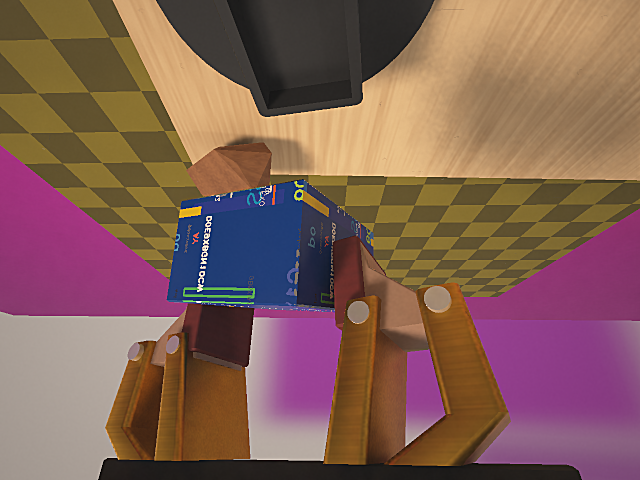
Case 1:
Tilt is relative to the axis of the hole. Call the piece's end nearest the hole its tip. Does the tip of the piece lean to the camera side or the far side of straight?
It leans to the camera side, by 14°.

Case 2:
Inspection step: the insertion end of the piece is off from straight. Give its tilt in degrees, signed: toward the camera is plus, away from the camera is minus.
14°
